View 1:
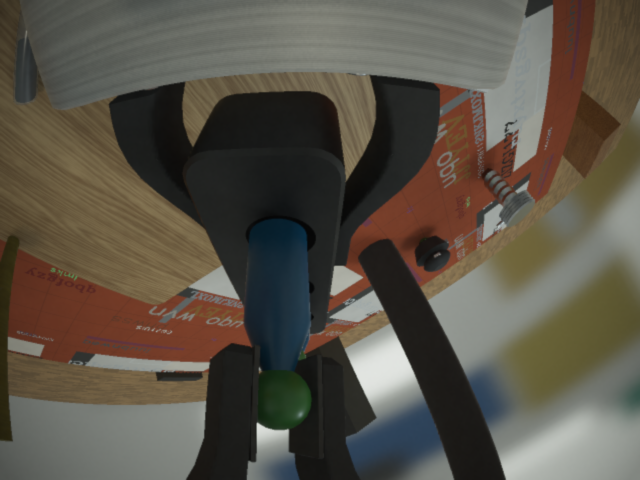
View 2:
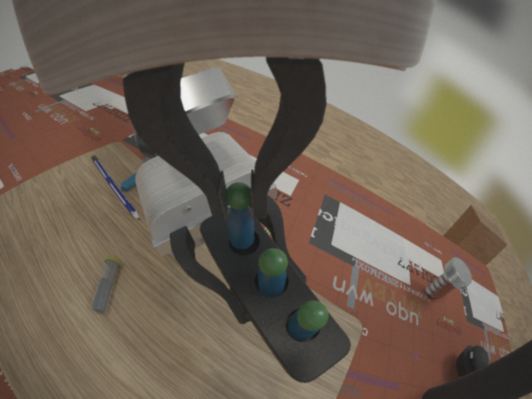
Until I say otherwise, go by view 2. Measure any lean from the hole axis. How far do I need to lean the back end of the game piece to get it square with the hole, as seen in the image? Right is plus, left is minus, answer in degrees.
-3°

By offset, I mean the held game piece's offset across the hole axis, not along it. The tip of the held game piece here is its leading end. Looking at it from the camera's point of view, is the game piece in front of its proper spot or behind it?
behind

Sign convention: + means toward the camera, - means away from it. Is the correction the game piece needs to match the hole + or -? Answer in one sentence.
The correction is +.

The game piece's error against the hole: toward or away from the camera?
Away

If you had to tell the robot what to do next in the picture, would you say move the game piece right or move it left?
I'd say move it right.
